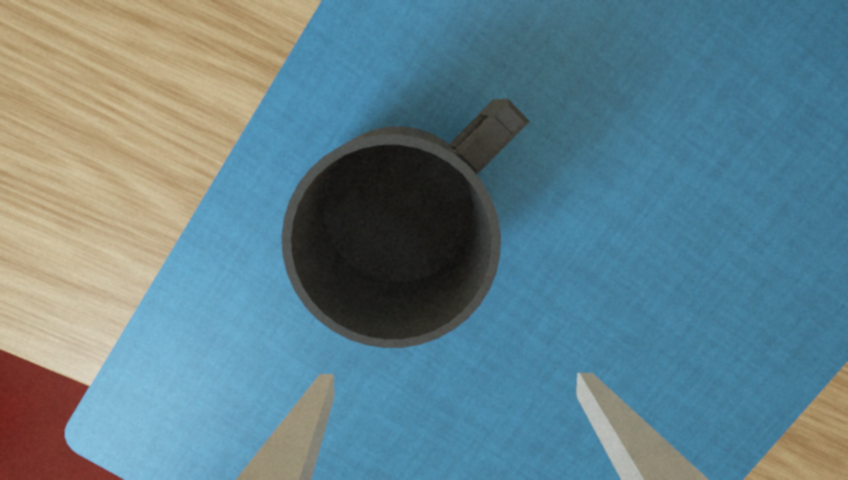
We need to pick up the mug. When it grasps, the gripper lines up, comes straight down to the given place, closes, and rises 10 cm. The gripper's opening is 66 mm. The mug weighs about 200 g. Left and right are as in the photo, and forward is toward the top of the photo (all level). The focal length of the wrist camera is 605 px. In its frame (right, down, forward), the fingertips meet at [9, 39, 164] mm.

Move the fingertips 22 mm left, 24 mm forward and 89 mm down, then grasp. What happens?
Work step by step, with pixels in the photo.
Open fingertips: [307, 229] and [469, 228]
Their height above the table: 55 mm
Way in: a finger hits the mug at [292, 251].
Answer: A finger hits the mug on the way in.
